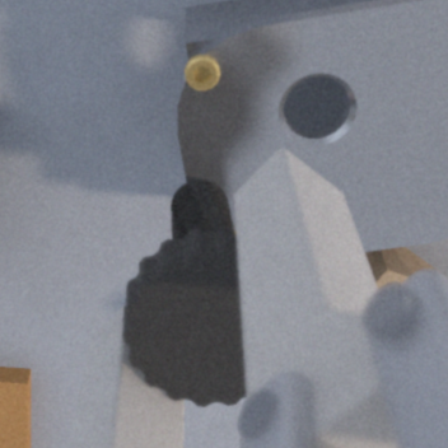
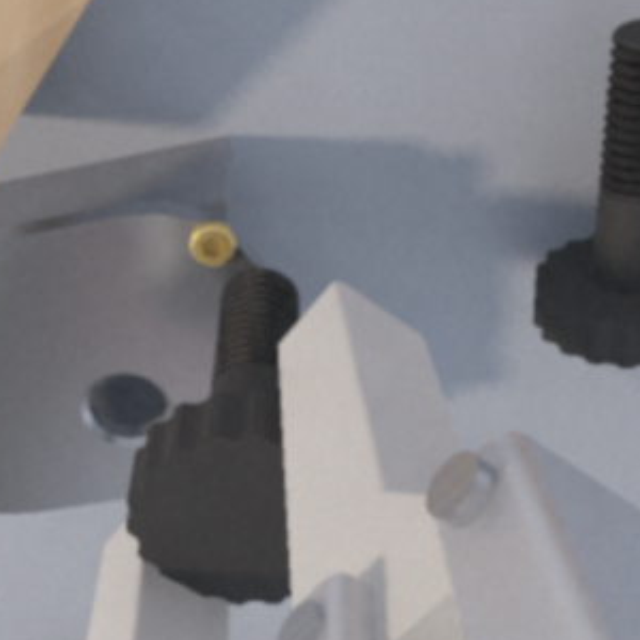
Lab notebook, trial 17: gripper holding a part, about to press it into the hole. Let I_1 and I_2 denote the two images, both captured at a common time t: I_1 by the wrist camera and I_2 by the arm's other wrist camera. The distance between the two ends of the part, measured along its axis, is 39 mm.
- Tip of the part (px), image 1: [199, 204]
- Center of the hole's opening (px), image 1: [317, 110]
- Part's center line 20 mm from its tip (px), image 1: [206, 262]
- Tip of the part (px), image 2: [260, 299]
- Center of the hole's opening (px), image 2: [127, 410]
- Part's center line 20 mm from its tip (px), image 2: [253, 403]
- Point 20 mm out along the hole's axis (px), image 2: [110, 510]
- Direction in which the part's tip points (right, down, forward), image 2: [0.07, -0.66, 0.75]
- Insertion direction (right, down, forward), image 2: [0.04, -0.60, 0.80]
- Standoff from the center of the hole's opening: 0 mm
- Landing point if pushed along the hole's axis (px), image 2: [260, 297]
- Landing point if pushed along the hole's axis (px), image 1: [199, 203]

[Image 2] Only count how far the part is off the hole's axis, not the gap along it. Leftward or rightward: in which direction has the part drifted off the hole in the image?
Rightward

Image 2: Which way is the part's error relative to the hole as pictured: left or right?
Right

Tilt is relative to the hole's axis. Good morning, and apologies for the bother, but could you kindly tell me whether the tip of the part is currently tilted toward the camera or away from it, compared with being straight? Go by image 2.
Toward

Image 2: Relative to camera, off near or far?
Near

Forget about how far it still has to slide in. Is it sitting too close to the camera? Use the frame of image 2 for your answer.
Yes

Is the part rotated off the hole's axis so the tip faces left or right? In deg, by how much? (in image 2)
Right, 1°

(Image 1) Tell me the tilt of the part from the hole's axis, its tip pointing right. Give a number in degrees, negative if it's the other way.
-3

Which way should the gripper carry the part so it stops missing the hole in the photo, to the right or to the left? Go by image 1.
It should carry it to the right.

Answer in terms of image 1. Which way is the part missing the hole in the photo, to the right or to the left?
It's missing it to the left.
